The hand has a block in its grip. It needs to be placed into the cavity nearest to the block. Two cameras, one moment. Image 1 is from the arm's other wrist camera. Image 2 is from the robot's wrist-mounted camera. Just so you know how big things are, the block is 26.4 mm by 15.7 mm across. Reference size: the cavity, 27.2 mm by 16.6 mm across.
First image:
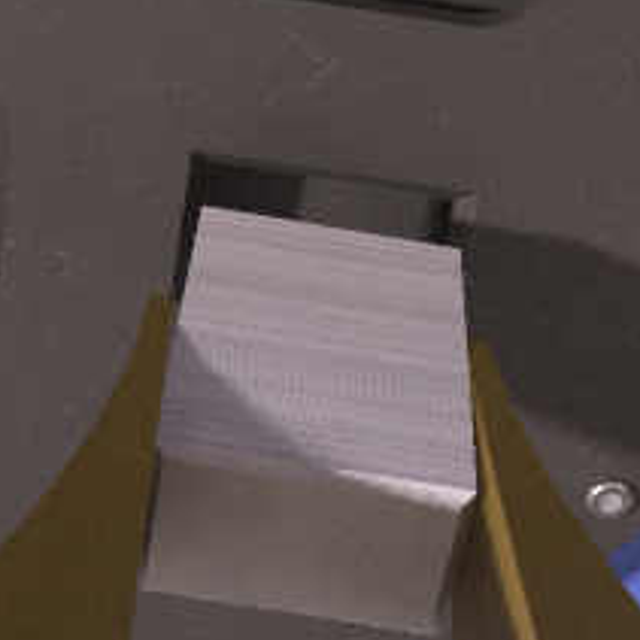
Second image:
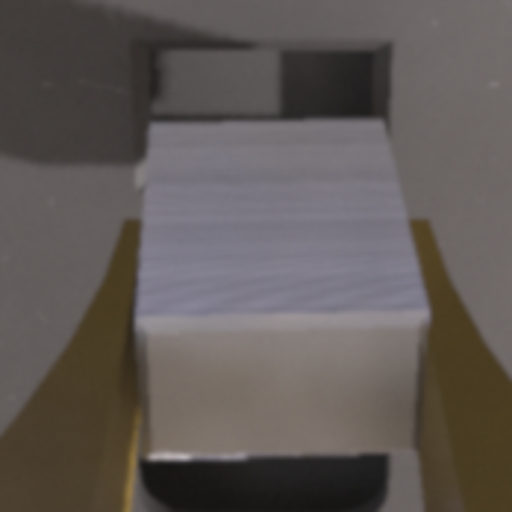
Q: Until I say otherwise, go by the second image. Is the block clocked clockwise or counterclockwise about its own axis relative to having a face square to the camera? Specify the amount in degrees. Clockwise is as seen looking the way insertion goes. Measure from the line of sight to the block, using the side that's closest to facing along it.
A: 4 deg clockwise
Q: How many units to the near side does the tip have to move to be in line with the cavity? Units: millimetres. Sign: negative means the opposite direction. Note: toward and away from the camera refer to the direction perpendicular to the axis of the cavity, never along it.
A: 2
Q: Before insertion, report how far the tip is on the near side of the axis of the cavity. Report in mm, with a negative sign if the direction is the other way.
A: -2
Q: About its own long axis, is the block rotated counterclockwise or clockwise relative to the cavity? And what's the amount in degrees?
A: 0 deg
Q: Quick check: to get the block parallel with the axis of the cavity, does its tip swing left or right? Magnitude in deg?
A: 2 deg right
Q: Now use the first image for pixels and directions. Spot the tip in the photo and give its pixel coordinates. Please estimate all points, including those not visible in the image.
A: [318, 287]
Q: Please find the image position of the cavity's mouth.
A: [321, 253]
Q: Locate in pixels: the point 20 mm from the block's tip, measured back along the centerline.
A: [310, 400]
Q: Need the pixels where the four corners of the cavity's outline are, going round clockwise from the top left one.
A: [208, 168], [458, 206], [427, 333], [188, 298]
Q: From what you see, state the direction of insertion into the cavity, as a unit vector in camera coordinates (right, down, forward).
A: [0.00, -0.49, 0.87]
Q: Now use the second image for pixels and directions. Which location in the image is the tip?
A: [266, 178]
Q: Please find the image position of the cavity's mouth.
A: [261, 118]
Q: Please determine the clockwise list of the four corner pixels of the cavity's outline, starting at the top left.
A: [147, 55], [375, 55], [371, 179], [152, 179]
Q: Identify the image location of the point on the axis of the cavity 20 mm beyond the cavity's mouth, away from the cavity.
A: [260, 199]
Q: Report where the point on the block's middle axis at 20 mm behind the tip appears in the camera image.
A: [273, 270]
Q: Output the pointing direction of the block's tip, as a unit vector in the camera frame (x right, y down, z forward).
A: [-0.04, -0.44, 0.90]
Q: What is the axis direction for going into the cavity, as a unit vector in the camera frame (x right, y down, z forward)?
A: [0.00, -0.45, 0.89]
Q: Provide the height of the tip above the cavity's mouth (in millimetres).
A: 11
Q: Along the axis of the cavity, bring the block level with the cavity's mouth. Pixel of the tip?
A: [267, 135]
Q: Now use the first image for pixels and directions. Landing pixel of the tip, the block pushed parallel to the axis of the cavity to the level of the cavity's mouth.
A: [318, 234]
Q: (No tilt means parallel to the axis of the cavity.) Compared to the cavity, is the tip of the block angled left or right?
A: Right.
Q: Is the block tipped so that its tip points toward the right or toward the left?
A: Its tip points toward the right.
